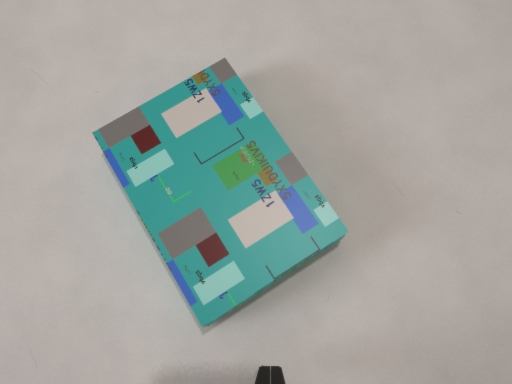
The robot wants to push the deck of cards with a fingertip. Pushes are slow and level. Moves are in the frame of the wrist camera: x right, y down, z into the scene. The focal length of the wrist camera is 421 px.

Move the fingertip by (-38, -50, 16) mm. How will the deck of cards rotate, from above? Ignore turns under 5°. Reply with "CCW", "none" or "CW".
CW

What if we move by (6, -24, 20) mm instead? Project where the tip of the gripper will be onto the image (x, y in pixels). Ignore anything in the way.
(282, 294)

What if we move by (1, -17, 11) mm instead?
(272, 316)
